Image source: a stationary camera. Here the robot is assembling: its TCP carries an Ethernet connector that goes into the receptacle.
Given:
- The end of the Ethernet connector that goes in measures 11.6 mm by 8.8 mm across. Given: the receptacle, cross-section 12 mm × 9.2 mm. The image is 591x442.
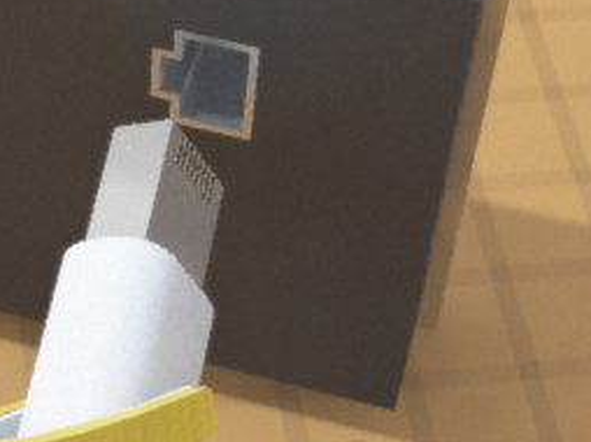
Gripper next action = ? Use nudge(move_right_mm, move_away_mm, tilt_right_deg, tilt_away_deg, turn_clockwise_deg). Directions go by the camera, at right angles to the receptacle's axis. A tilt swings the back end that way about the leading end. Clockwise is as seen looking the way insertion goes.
nudge(1.7, -3.2, -6, -6, 28)
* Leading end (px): (170, 155)
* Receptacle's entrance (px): (213, 85)
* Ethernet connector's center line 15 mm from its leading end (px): (140, 281)
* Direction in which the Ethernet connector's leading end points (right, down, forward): [0.20, -0.78, 0.59]
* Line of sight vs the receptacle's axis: 47.9 degrees
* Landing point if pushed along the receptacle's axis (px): (191, 99)
